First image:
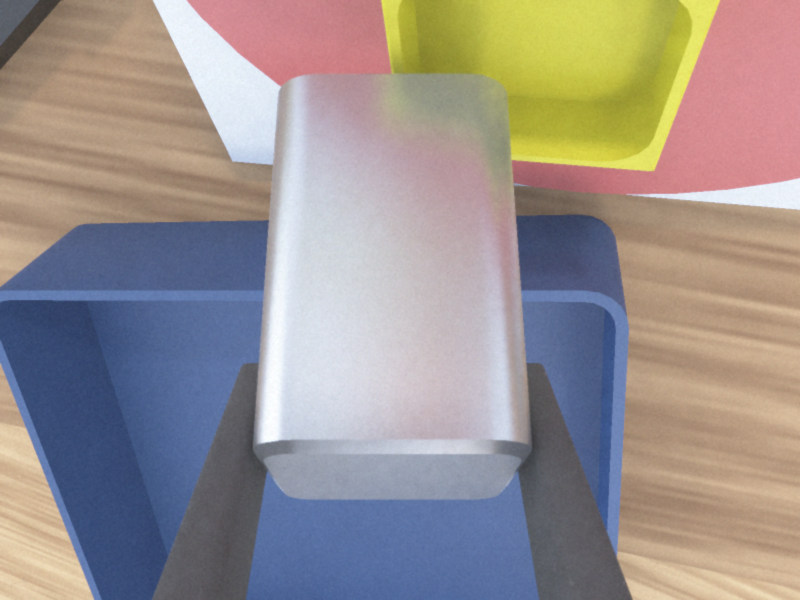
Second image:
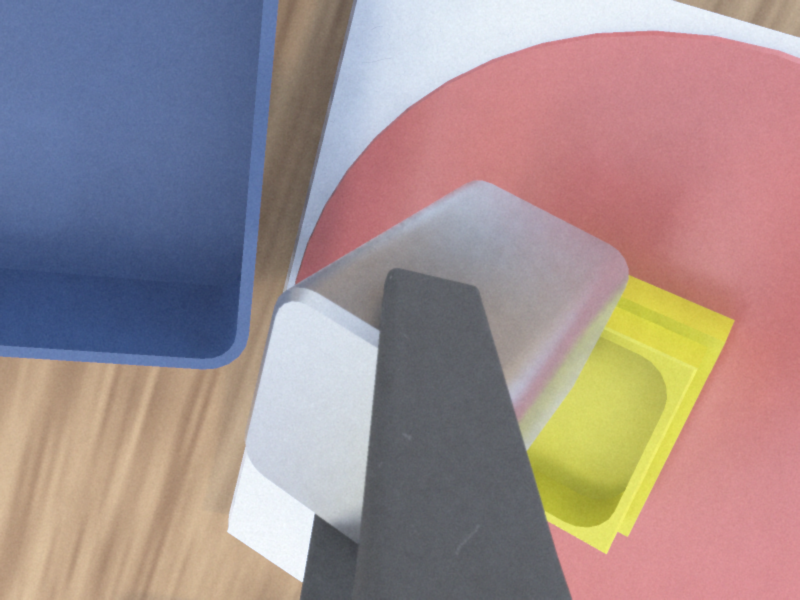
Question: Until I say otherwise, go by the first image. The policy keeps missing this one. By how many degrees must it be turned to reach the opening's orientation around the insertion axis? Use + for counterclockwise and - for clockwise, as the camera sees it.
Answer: 5.1°
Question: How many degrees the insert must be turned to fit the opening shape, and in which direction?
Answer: 5.1° counterclockwise
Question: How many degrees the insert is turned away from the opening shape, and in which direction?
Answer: 5.1° clockwise
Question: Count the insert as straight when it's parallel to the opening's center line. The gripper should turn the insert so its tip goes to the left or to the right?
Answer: So the tip goes to the right.
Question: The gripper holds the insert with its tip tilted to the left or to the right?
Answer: The tip is tilted to the left.
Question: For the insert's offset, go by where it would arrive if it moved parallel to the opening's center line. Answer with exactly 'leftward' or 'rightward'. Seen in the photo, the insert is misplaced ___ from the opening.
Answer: leftward
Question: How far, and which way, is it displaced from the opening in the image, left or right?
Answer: 18.0 mm left
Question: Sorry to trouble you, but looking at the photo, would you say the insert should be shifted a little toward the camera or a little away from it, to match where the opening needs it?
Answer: toward
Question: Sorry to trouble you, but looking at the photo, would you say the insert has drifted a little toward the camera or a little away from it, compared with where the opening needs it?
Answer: away
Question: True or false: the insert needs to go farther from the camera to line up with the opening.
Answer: False
